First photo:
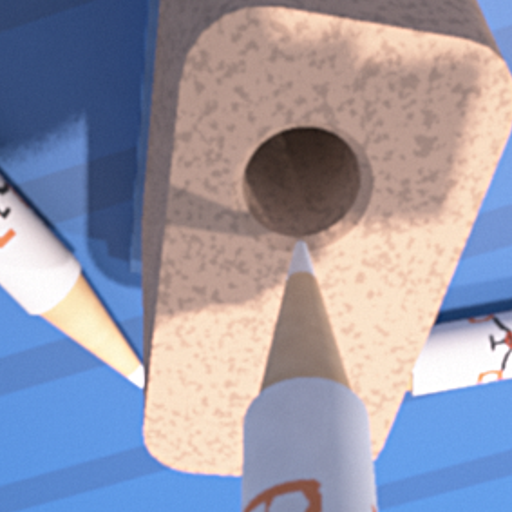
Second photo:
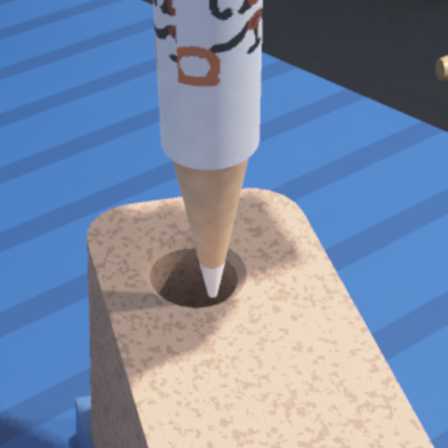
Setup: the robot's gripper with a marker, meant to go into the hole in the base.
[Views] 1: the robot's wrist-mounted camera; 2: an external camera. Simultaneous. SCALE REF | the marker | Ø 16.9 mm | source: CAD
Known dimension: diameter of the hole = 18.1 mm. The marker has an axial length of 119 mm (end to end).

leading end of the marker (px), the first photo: (300, 245)
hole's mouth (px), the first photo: (302, 190)
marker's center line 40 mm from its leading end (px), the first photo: (306, 431)
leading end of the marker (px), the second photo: (212, 294)
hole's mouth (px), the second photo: (194, 271)
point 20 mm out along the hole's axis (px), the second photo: (199, 195)
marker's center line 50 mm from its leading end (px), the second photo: (208, 85)
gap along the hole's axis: 1.1 mm
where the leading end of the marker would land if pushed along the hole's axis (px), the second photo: (212, 298)
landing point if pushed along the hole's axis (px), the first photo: (299, 241)

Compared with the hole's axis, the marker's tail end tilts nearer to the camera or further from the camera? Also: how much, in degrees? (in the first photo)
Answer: nearer, 1°

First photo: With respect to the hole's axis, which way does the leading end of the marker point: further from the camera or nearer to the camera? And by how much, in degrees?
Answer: further, 1°

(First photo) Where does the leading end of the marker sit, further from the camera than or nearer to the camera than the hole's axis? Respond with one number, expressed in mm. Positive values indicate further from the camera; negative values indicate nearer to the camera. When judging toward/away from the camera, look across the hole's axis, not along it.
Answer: 8.4

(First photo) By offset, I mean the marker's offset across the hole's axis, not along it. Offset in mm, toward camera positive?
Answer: -8.4 mm
